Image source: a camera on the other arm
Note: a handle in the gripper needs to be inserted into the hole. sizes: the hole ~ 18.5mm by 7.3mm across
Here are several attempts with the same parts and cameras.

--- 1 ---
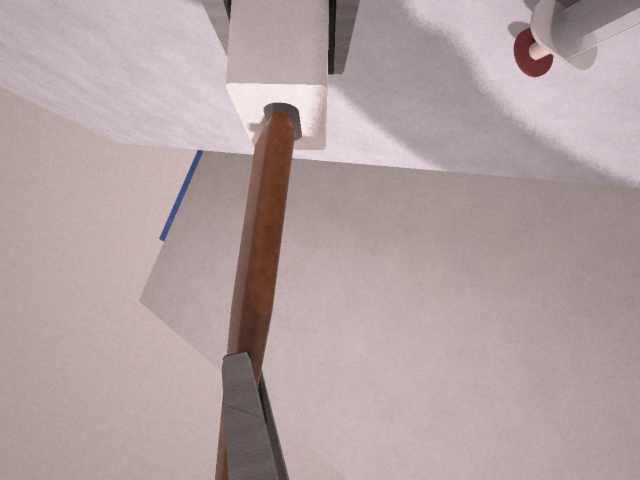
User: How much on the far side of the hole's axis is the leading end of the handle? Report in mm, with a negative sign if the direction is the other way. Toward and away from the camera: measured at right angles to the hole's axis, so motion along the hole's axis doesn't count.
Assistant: -2.0

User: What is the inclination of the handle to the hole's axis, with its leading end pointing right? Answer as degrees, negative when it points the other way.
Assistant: 4.9

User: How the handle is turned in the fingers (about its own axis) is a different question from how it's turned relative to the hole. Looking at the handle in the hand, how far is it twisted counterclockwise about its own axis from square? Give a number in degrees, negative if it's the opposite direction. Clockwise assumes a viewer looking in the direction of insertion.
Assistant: -14.7

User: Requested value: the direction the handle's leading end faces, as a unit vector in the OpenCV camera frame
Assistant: [0.11, -0.98, 0.17]

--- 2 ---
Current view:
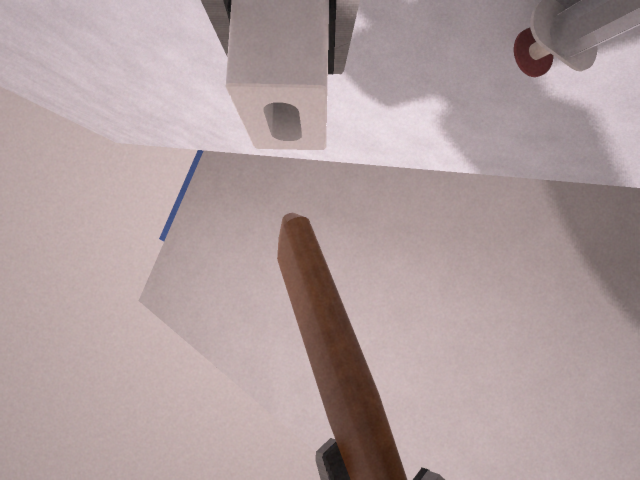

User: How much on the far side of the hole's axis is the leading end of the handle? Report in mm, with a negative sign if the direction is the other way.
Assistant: 4.9

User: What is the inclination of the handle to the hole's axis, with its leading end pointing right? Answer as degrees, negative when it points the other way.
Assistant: -17.4

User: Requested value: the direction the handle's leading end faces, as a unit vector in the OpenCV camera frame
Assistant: [-0.33, -0.78, 0.53]
